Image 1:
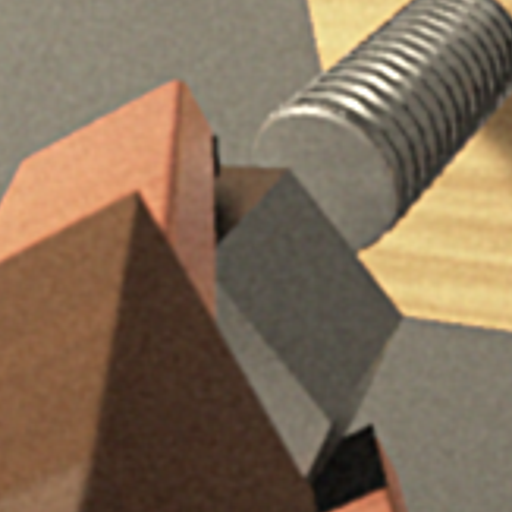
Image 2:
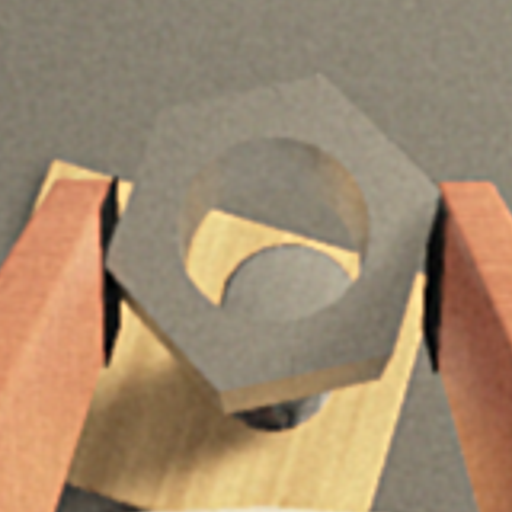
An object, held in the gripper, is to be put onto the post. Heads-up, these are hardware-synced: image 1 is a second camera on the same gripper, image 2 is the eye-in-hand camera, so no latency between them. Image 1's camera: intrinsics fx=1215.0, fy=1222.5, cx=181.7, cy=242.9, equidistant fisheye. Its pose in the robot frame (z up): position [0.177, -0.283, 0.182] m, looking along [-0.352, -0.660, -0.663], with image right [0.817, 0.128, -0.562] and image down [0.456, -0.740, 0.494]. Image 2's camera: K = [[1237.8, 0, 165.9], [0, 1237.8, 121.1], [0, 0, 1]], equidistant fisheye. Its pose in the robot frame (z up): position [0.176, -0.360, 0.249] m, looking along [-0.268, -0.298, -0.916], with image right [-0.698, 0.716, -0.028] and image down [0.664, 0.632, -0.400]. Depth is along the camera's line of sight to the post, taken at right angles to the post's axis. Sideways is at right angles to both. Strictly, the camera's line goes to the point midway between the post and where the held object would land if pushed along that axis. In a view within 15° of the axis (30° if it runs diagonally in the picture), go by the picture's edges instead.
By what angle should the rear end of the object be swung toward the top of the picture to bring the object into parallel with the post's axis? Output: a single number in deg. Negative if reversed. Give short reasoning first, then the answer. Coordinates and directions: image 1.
Leading end at (246, 296)
10 mm back along its center line: (206, 342)
If it were straight, that would be at (202, 339)
The difference has a component of 4.9 px toward the bottom of the picture
At about 8.23 px/mm, that's 4.9 / 8.23 = 0.6 mm
Its rear end leans asin(0.6 / 10) = 3° that way, so its leading end points toward the top of the picture
So: 3
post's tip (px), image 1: (319, 184)
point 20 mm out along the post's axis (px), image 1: (244, 256)
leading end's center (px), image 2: (273, 268)
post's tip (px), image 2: (291, 309)
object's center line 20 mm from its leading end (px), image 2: (273, 228)
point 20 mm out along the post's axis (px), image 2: (300, 274)
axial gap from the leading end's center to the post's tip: 23.0 mm
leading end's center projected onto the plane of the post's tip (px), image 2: (265, 309)
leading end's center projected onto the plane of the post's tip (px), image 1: (332, 209)
